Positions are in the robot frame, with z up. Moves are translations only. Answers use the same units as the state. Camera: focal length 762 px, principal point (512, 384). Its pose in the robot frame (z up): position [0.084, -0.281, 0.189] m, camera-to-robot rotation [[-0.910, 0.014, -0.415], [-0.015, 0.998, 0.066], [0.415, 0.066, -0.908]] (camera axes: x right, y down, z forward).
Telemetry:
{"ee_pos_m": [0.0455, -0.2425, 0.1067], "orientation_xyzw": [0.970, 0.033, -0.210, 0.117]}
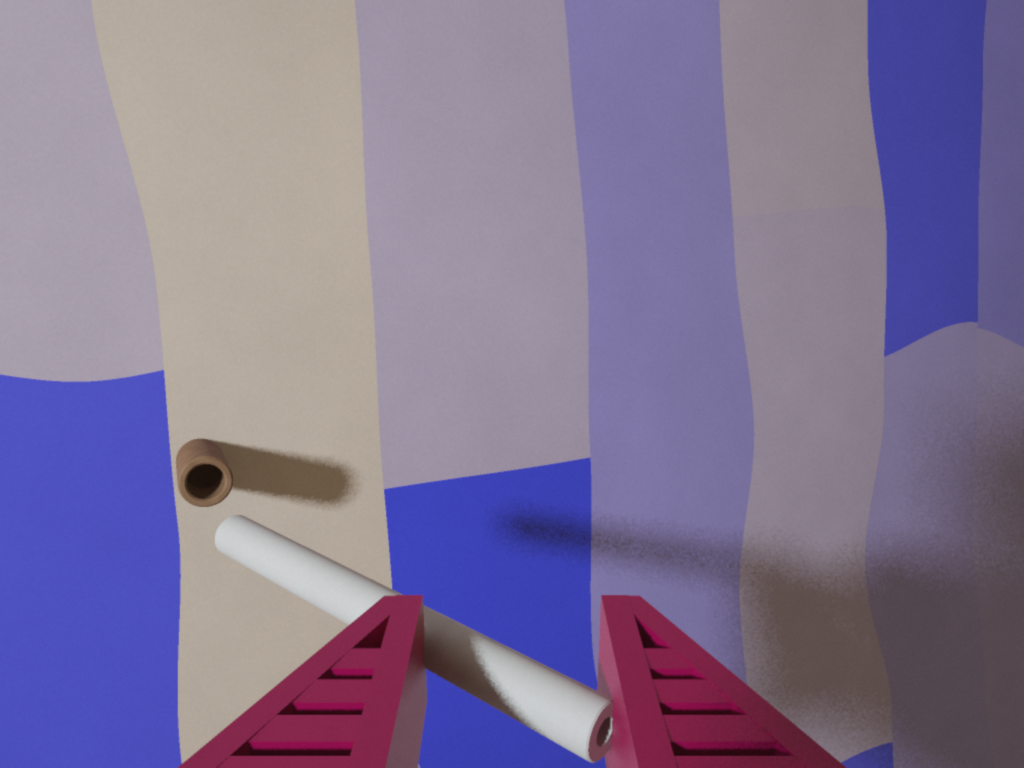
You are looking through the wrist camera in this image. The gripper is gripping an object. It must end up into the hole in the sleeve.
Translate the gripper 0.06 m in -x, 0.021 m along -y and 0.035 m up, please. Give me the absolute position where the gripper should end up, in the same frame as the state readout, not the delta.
[-0.0145, -0.2635, 0.1417]
